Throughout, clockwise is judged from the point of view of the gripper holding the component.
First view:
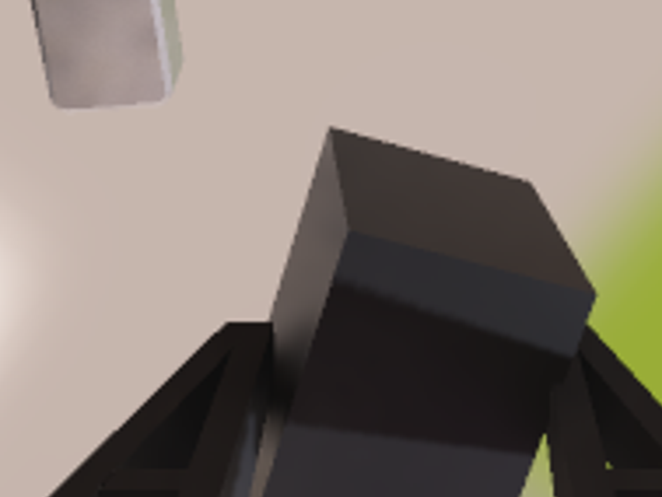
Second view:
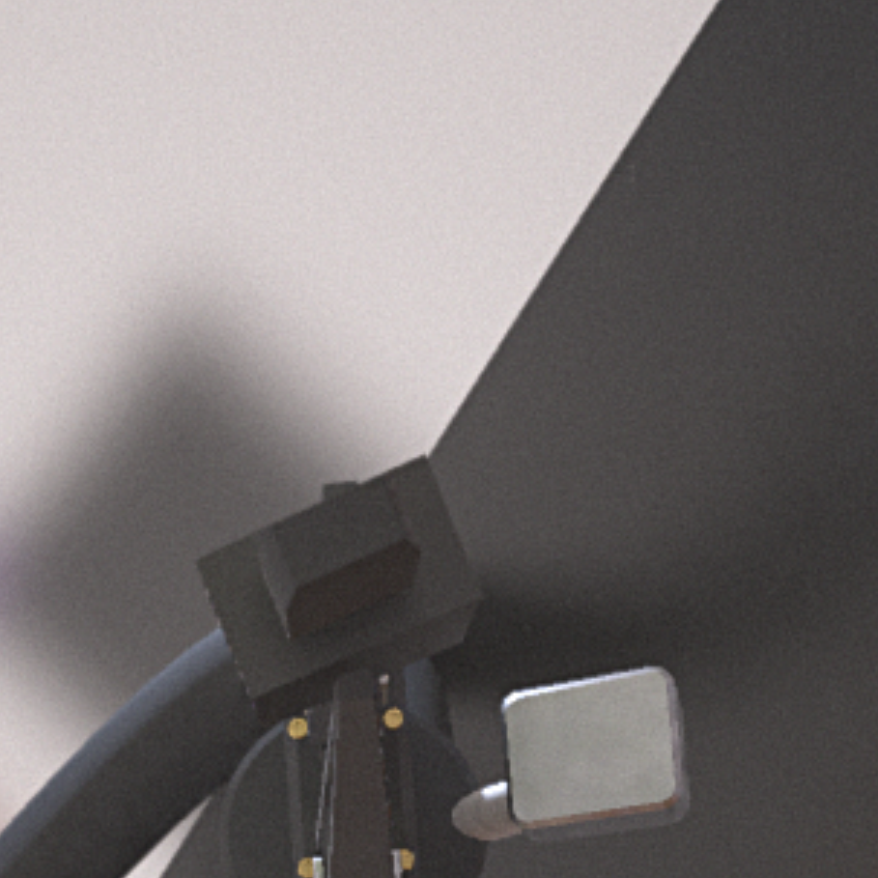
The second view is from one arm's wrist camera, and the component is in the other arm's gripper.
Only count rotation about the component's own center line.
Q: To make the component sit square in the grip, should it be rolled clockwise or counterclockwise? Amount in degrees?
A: counterclockwise, 18°
